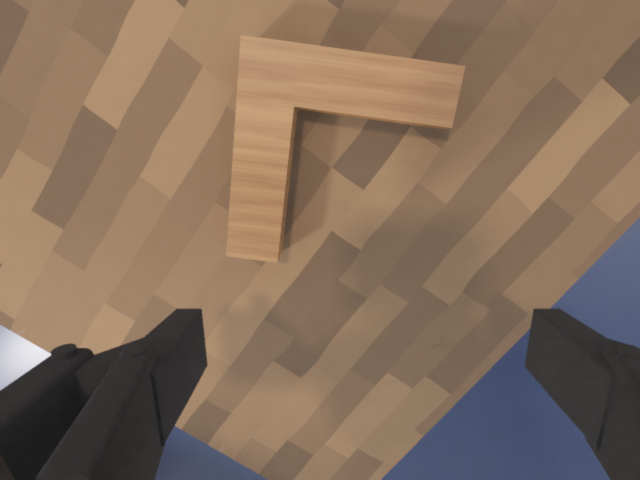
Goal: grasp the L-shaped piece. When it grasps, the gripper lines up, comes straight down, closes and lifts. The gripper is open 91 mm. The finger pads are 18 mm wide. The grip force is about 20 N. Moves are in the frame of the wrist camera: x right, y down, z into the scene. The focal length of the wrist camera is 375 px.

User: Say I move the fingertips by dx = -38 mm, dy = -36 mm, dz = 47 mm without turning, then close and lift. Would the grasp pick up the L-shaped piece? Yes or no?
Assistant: Yes

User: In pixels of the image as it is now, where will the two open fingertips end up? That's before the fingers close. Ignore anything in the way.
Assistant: (146, 220) and (368, 219)

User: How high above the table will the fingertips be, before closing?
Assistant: 2 mm
